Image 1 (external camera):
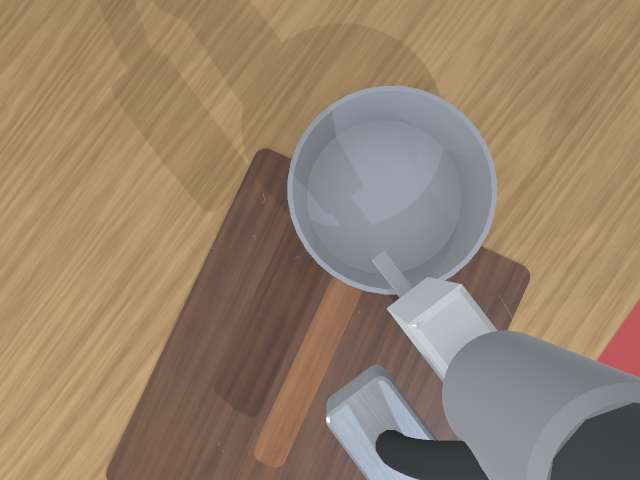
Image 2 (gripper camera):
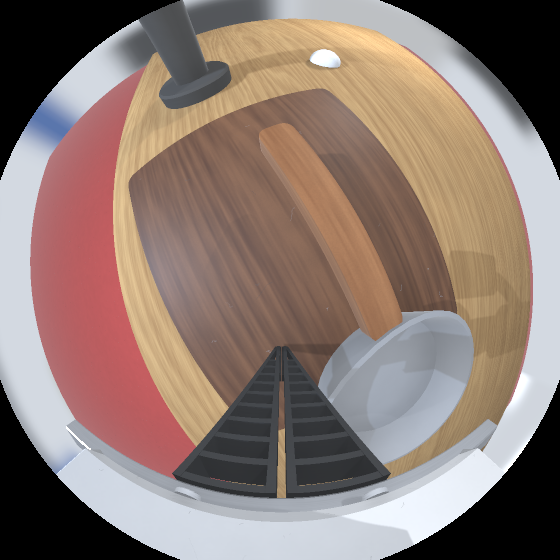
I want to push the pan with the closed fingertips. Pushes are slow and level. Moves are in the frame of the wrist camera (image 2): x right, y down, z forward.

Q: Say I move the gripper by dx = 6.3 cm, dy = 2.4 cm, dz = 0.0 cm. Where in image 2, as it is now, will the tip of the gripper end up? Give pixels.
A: [363, 372]

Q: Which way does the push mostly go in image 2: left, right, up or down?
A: right

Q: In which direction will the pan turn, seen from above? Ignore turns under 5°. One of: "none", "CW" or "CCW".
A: none

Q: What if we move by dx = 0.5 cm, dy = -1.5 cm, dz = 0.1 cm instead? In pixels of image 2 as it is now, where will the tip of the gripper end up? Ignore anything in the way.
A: [288, 328]

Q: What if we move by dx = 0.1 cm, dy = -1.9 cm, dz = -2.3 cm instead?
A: [283, 331]
